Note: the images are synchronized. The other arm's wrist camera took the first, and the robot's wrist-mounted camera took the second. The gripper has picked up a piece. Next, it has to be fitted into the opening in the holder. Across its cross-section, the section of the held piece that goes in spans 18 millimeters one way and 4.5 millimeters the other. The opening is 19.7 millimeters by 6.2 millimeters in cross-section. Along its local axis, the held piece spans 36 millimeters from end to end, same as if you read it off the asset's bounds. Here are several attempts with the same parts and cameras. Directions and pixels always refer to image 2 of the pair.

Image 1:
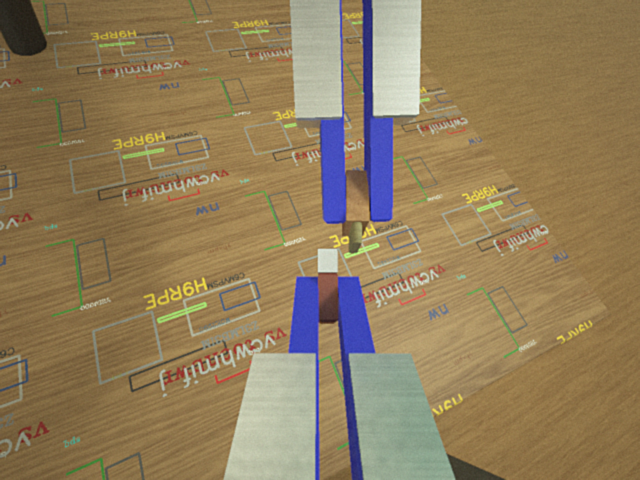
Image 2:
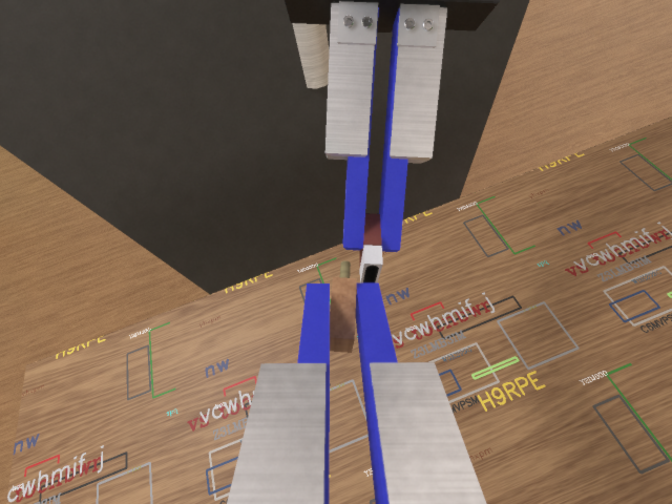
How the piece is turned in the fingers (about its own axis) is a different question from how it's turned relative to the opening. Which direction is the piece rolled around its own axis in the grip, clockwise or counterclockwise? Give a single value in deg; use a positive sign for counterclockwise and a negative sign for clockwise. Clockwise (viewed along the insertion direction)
0

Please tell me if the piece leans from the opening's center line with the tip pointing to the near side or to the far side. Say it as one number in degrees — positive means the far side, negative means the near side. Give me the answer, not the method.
-2

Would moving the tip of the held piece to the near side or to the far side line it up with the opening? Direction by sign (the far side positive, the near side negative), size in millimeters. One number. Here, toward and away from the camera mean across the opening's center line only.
8.0

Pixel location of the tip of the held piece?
(345, 269)

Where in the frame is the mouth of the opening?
(370, 275)

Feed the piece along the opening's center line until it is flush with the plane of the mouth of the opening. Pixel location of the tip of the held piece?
(345, 267)

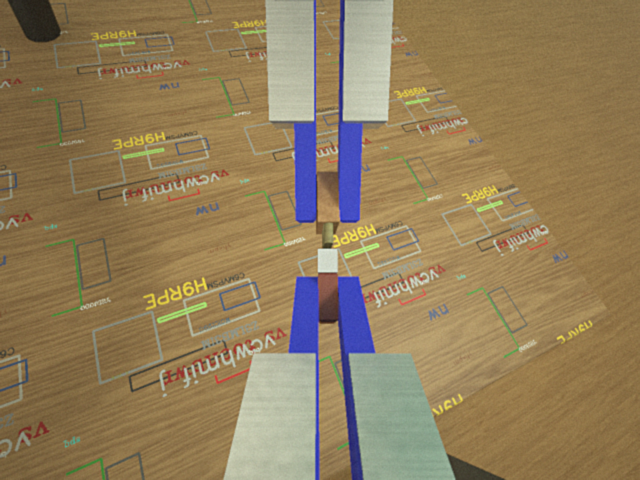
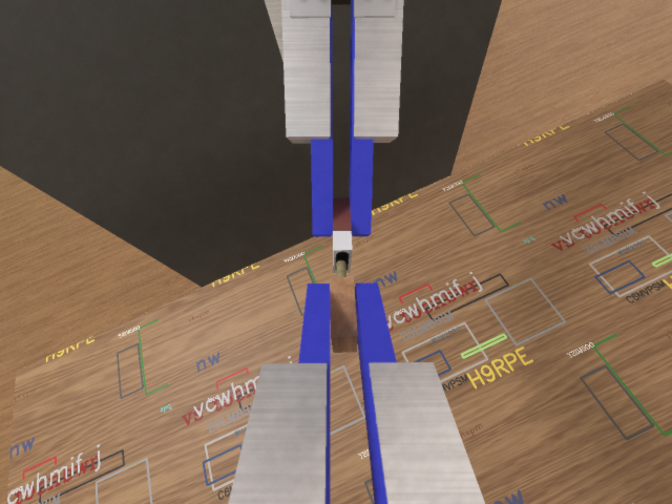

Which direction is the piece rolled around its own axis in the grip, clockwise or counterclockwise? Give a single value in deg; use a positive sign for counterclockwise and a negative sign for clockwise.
3

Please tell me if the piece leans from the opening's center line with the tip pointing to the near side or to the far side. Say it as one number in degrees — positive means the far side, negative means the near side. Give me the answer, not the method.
2

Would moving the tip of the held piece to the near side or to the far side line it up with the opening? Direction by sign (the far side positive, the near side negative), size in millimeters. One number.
-0.3

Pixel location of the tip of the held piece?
(341, 270)

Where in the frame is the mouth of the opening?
(342, 262)

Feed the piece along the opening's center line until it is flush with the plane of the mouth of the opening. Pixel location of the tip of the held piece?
(341, 262)

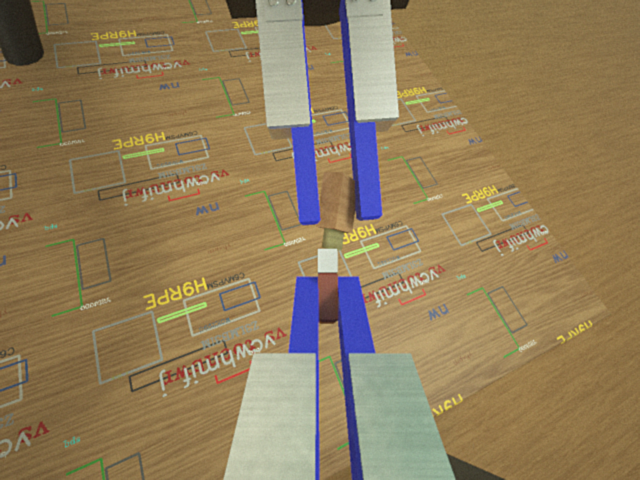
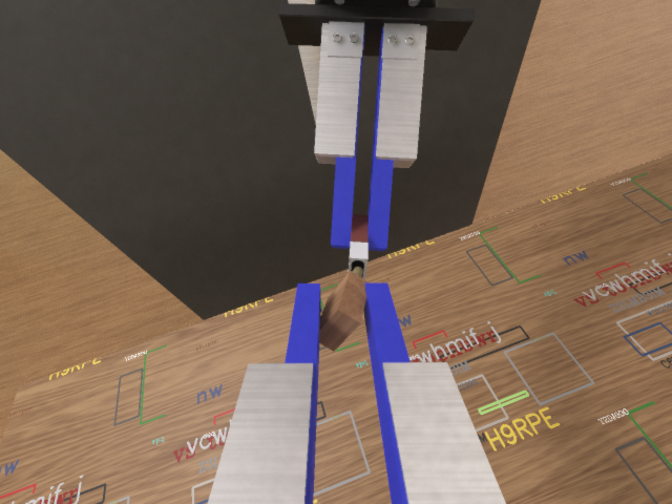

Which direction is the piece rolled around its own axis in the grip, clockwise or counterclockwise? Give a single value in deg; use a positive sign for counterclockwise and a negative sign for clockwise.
-30

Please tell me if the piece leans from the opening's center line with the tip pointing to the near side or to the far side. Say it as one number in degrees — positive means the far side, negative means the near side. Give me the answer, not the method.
17

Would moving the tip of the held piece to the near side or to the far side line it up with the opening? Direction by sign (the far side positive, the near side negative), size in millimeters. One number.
-0.9

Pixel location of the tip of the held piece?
(351, 279)

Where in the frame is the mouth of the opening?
(357, 273)

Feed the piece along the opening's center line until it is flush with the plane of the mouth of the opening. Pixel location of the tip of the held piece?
(351, 274)

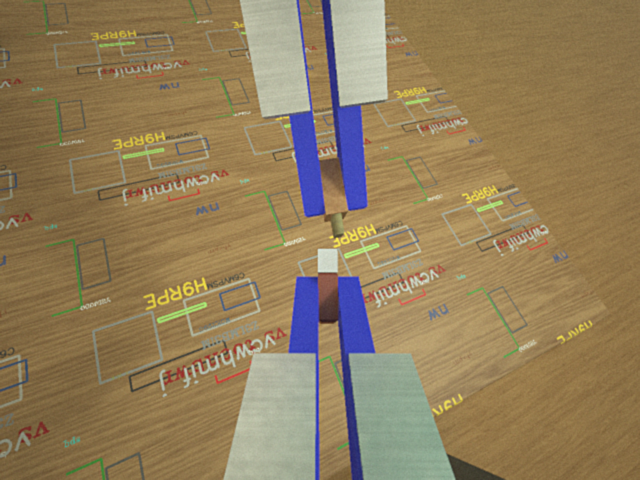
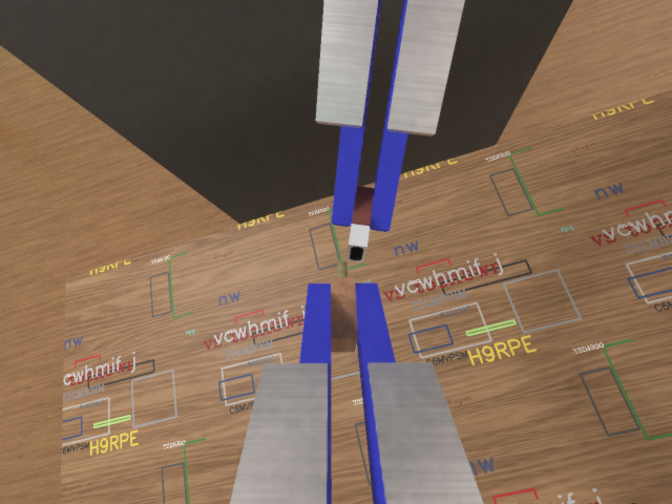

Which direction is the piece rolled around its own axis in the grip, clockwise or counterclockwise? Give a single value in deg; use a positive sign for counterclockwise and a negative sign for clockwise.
0

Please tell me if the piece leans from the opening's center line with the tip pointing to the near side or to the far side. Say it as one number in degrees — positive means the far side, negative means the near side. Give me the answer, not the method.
11

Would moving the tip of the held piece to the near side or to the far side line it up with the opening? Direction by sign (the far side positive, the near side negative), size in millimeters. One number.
1.3

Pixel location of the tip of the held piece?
(341, 269)

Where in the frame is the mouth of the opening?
(356, 254)

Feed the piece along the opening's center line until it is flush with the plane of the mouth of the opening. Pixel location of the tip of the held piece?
(344, 251)

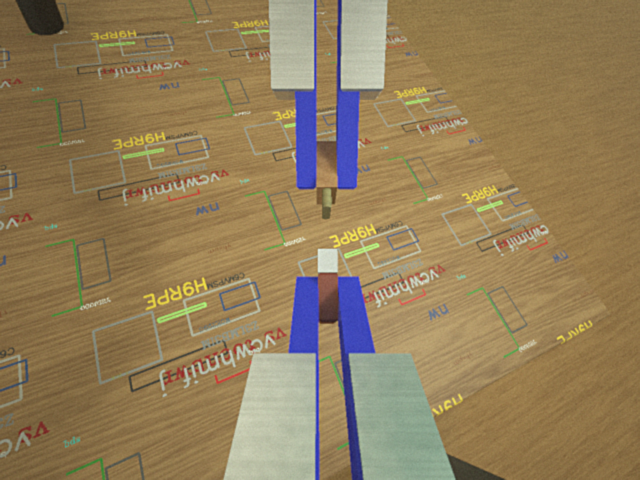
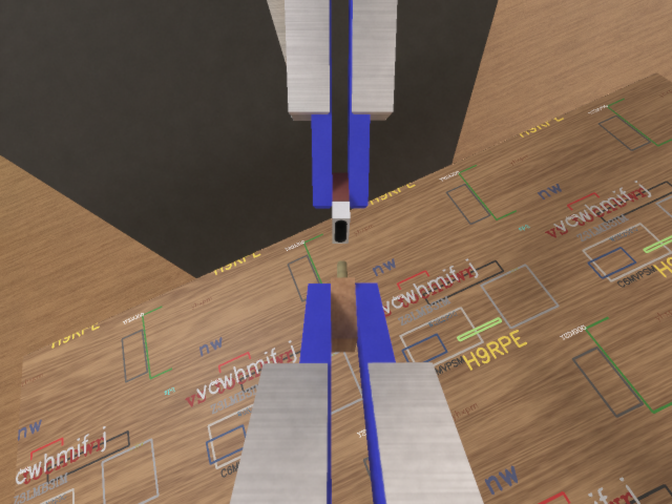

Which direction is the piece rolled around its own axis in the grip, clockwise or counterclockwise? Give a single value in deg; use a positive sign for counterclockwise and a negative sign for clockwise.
0

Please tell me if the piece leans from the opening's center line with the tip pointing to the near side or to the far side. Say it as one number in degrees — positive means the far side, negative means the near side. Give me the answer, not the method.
0

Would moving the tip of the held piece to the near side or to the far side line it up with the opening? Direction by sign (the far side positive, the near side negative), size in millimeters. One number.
0.0

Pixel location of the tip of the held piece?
(341, 269)

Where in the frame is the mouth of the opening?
(340, 231)

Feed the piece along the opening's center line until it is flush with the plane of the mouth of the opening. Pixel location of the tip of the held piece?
(340, 231)
